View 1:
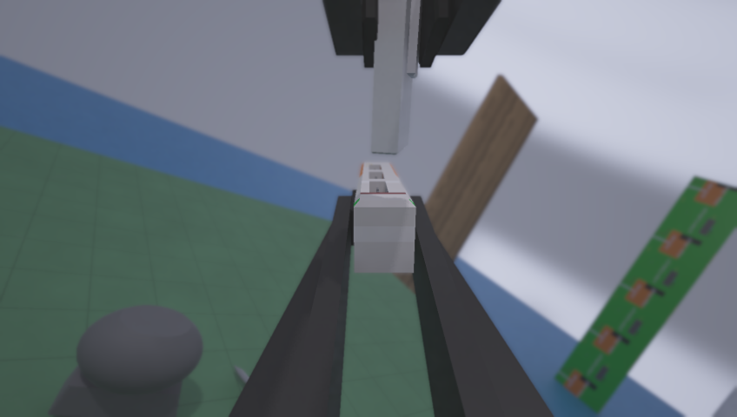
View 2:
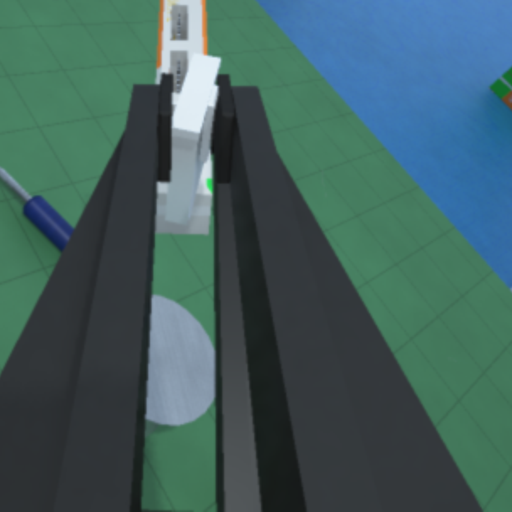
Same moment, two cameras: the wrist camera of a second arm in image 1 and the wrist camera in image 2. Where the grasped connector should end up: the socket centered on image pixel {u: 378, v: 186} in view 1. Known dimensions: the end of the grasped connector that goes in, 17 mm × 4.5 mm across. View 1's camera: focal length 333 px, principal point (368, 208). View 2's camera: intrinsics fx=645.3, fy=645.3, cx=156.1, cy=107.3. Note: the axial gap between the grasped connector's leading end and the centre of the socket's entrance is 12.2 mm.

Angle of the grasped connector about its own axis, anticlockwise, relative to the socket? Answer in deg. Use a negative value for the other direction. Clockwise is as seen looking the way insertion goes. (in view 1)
-13
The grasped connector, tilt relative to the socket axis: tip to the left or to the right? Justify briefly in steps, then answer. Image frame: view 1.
Tip at (391, 149)
20 mm back along its center line: (398, 32)
If it were straight, that would be at (393, 33)
The difference has a component of 4.3 px to the right
At about 5.77 px/mm, that's 4.3 / 5.77 = 0.7 mm
Its back end leans asin(0.7 / 20) = 2° that way, so its tip points to the left
=> left
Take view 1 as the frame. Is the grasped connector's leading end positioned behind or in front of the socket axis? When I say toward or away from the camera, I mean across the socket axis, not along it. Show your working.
View 1: tip at (391, 149), socket at (378, 186)
View 2: tip at (185, 189), socket at (177, 129)
Let g be the gap along the axis, d the offset away from view 1's camera, and s the offset to the right in view 1
s ≈ 3.0 mm
In view 1 it looks 7.0 mm out along the axis: 0.98 g + 0.18 d = 7.0
In view 2 it looks -12.2 mm out along the axis: 0.68 g + 0.73 d - 0.03 s = -12.2
Solving: g = 12.3 mm, d = -28.0 mm
=> in front
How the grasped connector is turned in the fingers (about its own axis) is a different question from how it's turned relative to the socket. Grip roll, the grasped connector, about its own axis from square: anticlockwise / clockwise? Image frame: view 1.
clockwise
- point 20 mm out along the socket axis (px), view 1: (378, 112)
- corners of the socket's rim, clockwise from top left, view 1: (369, 181), (385, 181), (388, 192), (369, 192)
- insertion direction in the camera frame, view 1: [0.00, 0.97, 0.24]
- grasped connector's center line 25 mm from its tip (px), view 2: (194, 105)
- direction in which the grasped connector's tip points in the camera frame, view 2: [-0.03, 0.68, 0.73]
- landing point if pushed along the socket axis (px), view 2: (184, 224)
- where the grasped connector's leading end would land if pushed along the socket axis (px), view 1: (390, 212)
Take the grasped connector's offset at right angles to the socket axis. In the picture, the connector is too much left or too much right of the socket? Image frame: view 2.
Too much right
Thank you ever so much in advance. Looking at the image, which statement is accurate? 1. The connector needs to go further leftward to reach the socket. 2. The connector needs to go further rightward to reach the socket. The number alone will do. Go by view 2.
1
